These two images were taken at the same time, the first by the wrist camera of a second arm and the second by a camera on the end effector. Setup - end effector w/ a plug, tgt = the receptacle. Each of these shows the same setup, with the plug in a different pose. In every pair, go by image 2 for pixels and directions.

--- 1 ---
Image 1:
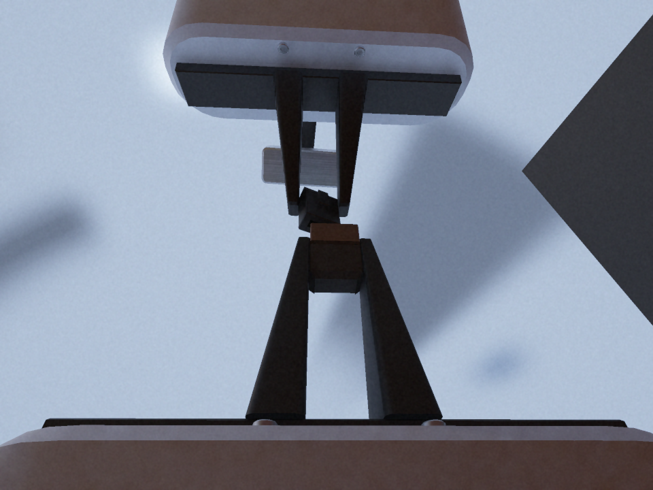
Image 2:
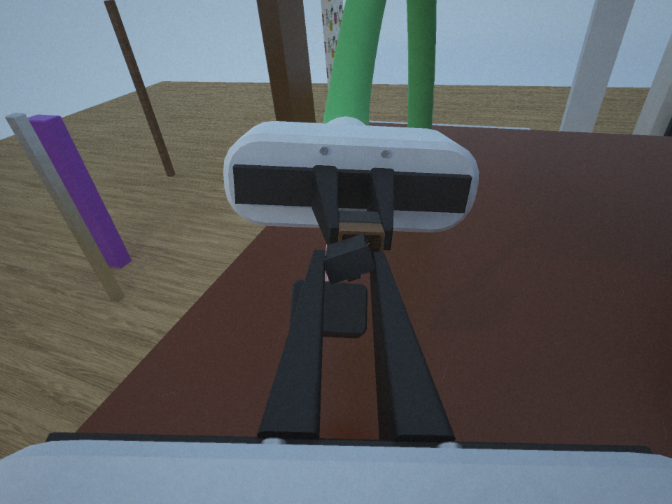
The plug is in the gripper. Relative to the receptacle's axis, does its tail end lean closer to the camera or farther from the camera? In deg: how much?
10 degrees closer
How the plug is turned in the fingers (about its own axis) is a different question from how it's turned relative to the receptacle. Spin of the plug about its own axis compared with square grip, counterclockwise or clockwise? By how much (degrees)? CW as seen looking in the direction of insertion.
22 degrees counterclockwise
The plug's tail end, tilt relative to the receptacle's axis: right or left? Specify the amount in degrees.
0 degrees
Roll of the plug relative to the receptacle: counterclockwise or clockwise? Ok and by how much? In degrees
22 degrees counterclockwise
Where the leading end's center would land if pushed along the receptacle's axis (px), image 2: (347, 245)

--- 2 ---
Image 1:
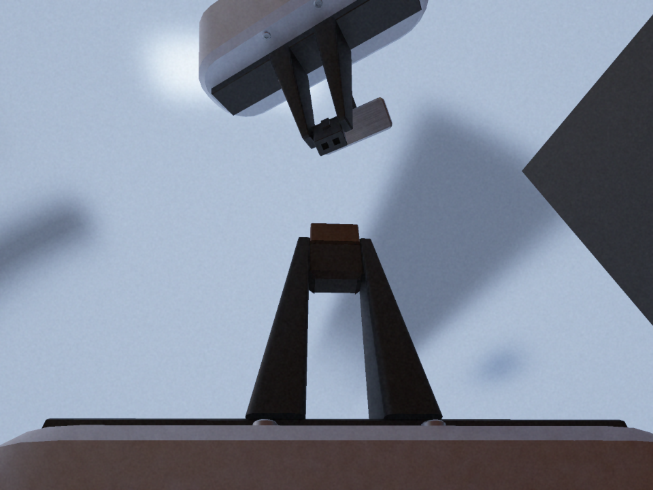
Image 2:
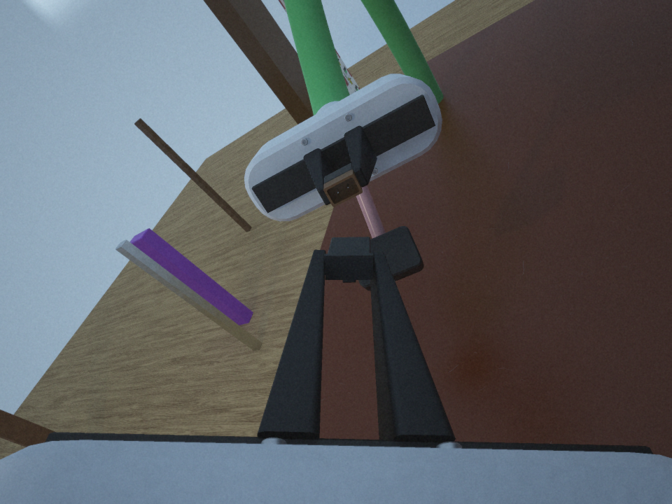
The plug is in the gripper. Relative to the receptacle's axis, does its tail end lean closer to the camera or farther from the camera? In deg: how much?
6 degrees closer
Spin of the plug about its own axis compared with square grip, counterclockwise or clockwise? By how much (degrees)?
5 degrees counterclockwise
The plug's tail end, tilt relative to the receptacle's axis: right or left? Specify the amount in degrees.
4 degrees left
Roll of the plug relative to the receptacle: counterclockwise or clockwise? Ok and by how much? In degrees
25 degrees clockwise
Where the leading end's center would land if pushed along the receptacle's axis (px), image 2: (345, 195)

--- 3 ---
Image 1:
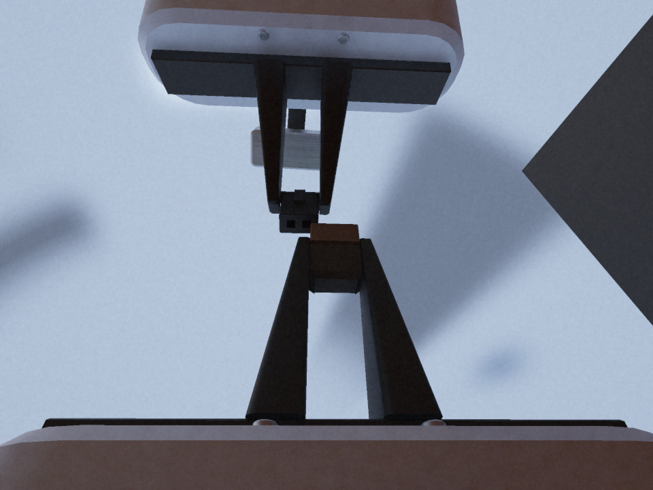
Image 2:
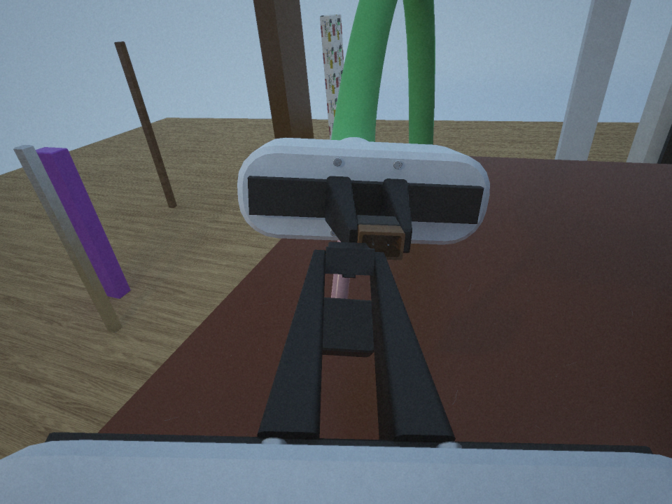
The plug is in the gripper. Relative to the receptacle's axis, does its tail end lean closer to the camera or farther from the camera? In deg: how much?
13 degrees closer
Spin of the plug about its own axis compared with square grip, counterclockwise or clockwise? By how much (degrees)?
0 degrees
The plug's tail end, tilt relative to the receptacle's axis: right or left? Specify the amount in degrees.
3 degrees right
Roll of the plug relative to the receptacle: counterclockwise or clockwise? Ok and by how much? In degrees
0 degrees
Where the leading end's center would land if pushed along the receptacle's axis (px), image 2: (346, 250)

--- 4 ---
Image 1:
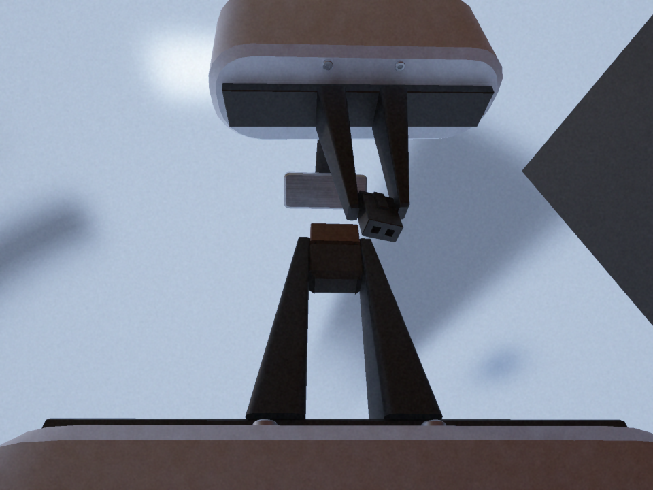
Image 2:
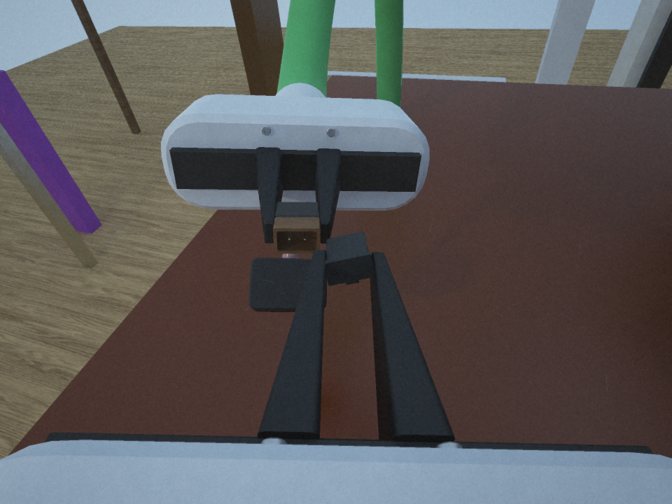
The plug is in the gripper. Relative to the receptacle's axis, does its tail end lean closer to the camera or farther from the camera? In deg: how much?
6 degrees closer
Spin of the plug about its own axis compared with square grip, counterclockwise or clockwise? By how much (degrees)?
16 degrees counterclockwise
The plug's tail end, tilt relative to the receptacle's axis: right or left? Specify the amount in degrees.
3 degrees left
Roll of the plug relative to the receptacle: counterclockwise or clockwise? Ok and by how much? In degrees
15 degrees counterclockwise
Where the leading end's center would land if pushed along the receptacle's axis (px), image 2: (346, 241)

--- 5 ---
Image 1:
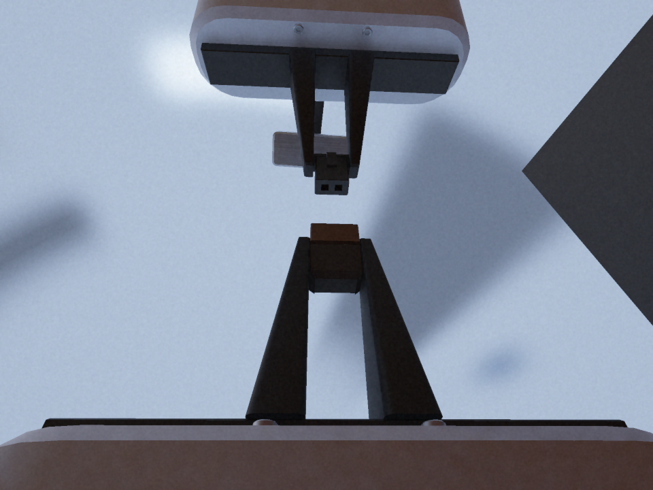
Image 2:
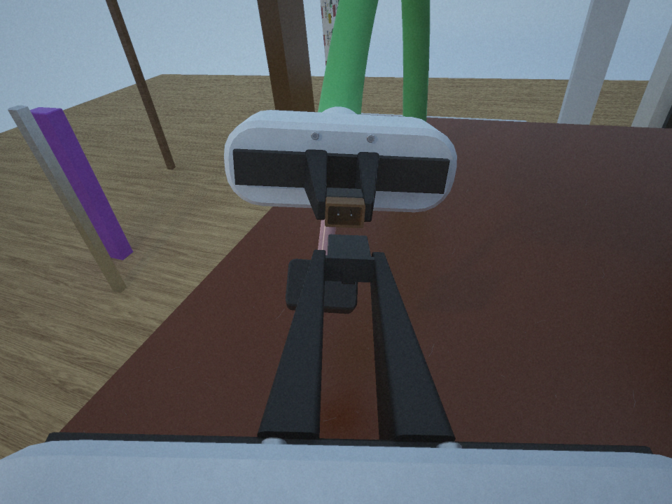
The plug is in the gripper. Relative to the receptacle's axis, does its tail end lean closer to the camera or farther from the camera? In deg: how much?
0 degrees
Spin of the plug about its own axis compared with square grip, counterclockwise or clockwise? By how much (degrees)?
0 degrees
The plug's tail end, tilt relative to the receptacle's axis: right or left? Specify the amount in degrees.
0 degrees
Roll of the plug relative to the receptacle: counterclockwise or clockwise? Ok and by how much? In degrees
0 degrees
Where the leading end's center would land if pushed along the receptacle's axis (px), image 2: (344, 216)

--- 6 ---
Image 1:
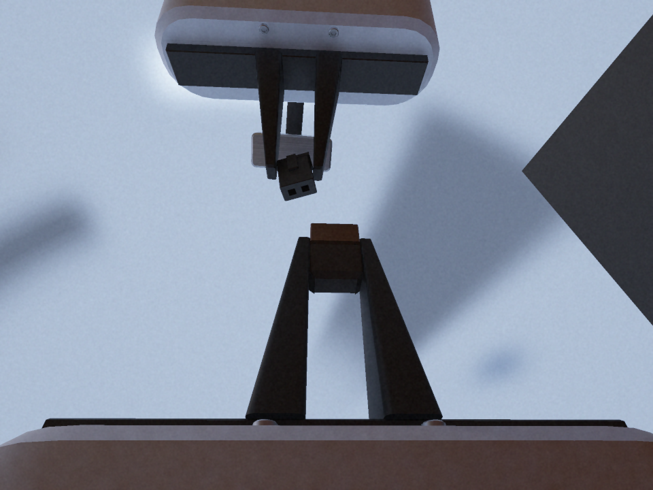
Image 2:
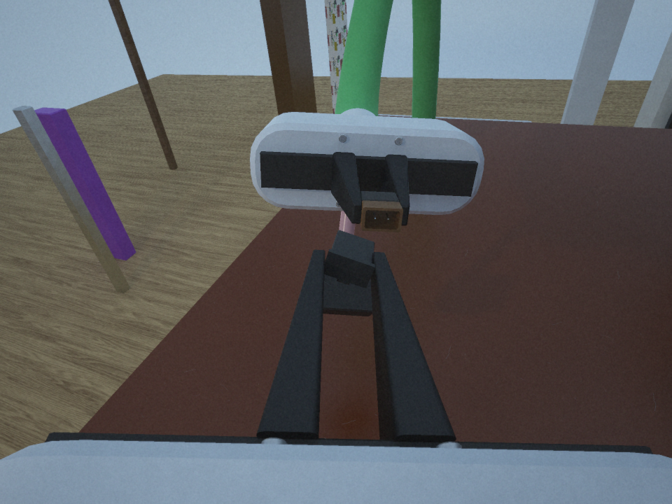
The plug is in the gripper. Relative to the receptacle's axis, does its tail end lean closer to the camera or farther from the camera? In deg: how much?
2 degrees closer
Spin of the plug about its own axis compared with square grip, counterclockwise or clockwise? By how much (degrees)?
15 degrees clockwise
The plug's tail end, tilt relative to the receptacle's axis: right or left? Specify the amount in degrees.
8 degrees left
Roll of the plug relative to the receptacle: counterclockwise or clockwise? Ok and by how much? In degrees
15 degrees clockwise
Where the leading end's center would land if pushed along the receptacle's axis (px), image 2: (350, 218)
